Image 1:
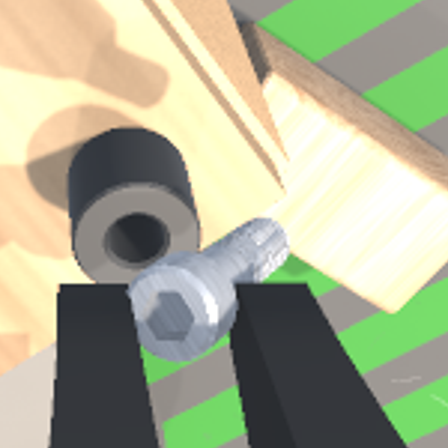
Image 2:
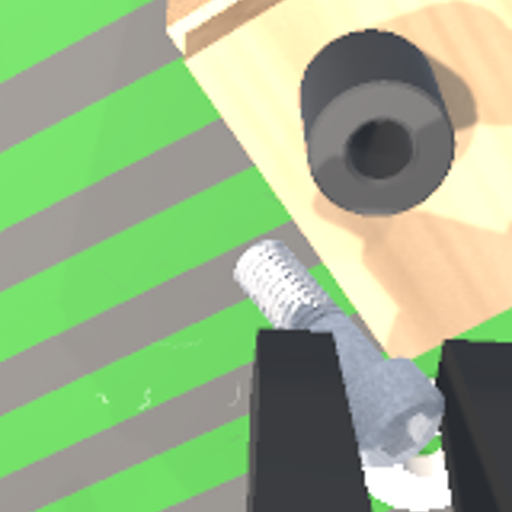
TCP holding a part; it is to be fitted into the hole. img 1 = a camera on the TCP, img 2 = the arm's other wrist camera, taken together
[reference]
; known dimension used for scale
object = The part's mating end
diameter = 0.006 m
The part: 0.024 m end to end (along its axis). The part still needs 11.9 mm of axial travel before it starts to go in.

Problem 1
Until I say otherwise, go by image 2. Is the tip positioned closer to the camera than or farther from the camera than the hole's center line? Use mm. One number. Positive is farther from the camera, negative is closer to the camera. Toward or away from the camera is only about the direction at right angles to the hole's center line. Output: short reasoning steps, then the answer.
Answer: Image 2: tip at (259, 262), hole at (381, 152)
Image 1: tip at (264, 242), hole at (136, 241)
Let g be the gap along the axis, d the offset away from image 2's camera, and s the offset to the right in image 2
s ≈ -13.6 mm
In image 2 it looks 7.2 mm out along the axis: 0.44 g + 0.89 d + 0.1 s = 7.2
In image 1 it looks 2.3 mm out along the axis: 0.52 g - 0.85 d + 0.07 s = 2.3
Solving: g = 12.2 mm, d = 3.6 mm
Answer: 3.6
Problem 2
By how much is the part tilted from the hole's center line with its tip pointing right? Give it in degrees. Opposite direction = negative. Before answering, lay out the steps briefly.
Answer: Tip at (259, 262)
20 mm back along its center line: (377, 401)
If it were straight, that would be at (267, 380)
The difference has a component of 104.0 px right
At about 11.56 px/mm, that's 104.0 / 11.56 = 9.0 mm
Its rear end leans asin(9.0 / 20) = 27° that way, so its tip points left
Answer: -27
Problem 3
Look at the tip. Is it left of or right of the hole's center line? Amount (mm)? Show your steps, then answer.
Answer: Tip at (259, 262), hole at (381, 152)
Gap along the axis ≈ 11.9 mm
Pushed straight in, it lands at (255, 204)
Its miss has a component of 132.3 px left
Scale that way ≈ 9.74 px/mm
Offset = 132.3 / 9.74 = 13.6 mm
Answer: Left, 13.6 mm
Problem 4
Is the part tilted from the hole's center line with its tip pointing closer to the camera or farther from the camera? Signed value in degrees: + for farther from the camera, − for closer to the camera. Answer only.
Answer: -21
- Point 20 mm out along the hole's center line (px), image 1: (152, 341)
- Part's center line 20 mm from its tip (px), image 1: (187, 301)
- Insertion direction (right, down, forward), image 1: [-0.03, -0.55, 0.83]
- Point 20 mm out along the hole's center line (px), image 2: (405, 248)
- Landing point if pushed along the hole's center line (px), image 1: (247, 188)
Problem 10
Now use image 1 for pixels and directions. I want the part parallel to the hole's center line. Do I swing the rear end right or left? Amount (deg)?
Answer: Right, 27°
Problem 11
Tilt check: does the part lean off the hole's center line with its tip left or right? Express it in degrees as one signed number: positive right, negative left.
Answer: 27
